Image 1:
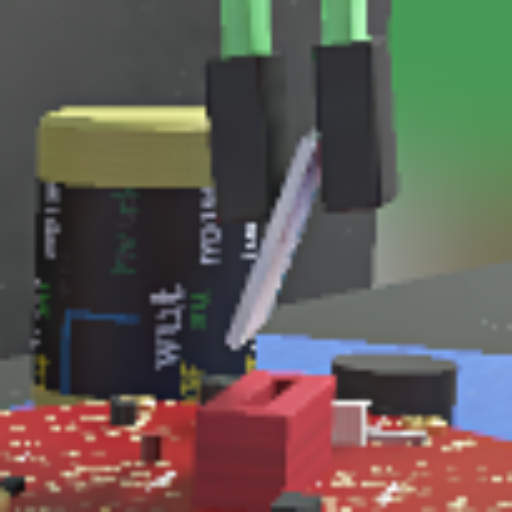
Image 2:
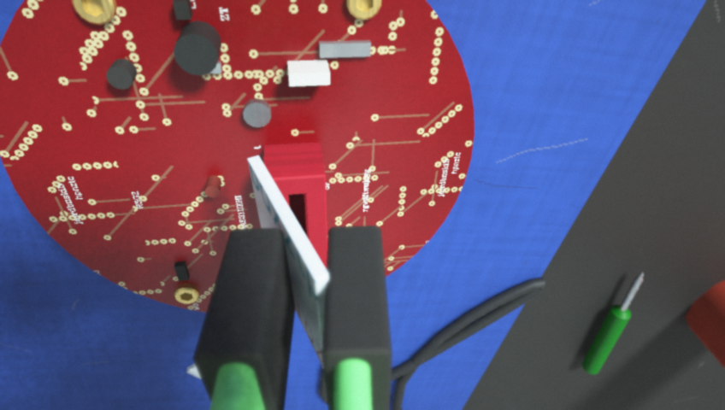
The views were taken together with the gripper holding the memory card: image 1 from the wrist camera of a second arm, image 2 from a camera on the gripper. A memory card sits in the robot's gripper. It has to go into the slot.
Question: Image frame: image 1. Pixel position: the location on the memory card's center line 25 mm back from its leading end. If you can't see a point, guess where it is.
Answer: [305, 176]

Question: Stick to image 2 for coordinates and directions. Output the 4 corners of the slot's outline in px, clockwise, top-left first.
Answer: [288, 195], [304, 194], [309, 274], [295, 276]

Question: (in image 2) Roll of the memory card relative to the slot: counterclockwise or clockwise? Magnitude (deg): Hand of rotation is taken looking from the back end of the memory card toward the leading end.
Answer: counterclockwise, 2°

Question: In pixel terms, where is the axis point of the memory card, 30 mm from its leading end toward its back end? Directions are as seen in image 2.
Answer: [320, 317]

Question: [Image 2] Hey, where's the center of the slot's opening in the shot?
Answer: [299, 238]

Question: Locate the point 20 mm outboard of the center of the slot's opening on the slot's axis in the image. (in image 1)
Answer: [276, 252]

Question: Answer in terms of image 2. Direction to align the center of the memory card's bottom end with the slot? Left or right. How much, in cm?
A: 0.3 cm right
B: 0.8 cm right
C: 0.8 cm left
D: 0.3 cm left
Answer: B

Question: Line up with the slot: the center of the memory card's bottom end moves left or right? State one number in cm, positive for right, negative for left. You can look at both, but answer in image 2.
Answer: 0.8

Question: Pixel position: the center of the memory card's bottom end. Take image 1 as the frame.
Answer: [246, 332]

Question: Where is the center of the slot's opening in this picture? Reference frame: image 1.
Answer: [268, 391]

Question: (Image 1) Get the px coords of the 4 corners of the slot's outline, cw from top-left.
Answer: [237, 405], [275, 376], [298, 378], [262, 407]

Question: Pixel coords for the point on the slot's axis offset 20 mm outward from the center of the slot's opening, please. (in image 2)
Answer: [304, 305]

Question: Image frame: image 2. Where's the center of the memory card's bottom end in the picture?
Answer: [261, 205]

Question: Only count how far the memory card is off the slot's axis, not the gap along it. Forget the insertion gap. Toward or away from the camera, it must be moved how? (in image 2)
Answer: Away from the camera

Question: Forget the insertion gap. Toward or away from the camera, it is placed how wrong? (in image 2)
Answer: Too much toward the camera

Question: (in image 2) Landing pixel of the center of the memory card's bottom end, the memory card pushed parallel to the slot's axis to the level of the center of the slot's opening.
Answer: [262, 187]

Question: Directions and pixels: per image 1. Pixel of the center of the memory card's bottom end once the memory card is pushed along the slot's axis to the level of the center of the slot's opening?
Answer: [244, 371]
